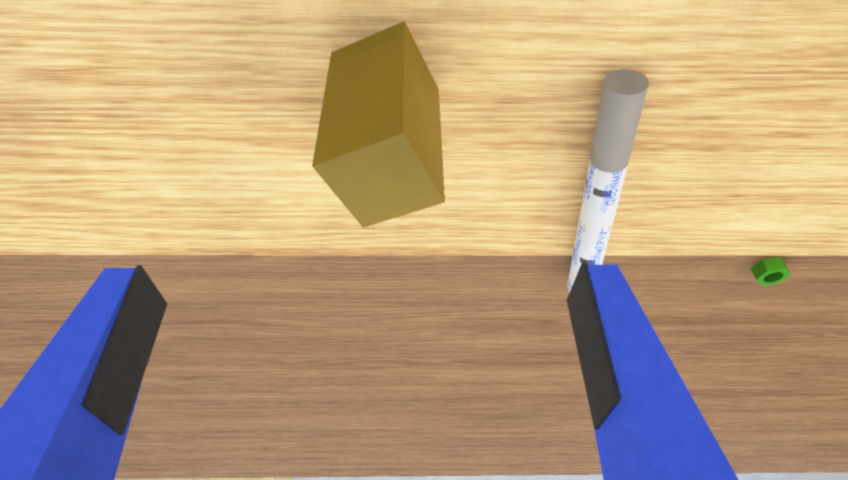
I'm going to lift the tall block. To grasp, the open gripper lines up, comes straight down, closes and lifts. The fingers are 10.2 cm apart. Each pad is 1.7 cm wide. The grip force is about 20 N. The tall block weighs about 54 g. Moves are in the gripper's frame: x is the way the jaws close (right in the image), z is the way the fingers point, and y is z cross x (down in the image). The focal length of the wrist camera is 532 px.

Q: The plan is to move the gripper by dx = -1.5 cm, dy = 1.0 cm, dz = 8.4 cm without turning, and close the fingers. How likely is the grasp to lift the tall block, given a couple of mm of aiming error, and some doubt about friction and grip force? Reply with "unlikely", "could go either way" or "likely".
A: likely
